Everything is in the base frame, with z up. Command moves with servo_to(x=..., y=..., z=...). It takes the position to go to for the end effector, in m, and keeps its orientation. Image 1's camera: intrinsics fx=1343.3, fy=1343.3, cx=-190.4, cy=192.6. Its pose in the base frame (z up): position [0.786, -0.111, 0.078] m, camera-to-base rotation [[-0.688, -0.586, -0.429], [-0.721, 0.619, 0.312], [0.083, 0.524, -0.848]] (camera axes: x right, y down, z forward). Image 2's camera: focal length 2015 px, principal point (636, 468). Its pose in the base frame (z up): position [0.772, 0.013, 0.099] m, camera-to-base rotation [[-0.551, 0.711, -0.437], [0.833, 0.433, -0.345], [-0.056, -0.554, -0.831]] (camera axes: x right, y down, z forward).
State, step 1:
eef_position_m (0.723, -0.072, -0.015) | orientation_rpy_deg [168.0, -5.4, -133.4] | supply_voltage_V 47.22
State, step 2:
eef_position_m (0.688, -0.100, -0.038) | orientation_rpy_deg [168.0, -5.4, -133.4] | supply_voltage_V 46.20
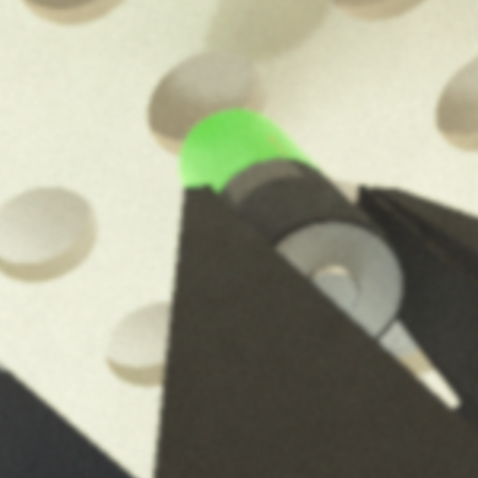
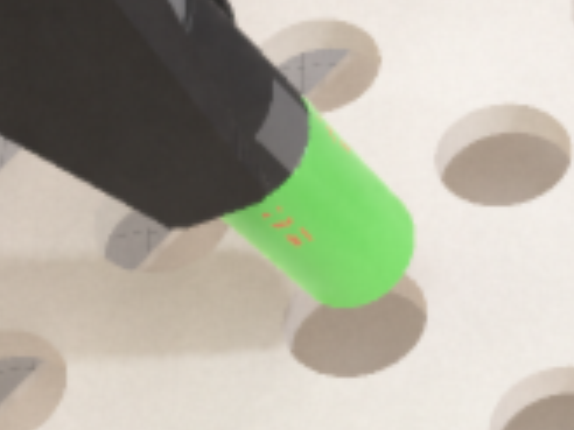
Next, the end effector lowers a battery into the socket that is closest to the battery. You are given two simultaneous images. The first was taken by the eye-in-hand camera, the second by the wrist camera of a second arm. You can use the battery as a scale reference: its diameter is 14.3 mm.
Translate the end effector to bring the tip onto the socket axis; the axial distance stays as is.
servo_to(x=0.690, y=-0.101, z=-0.038)
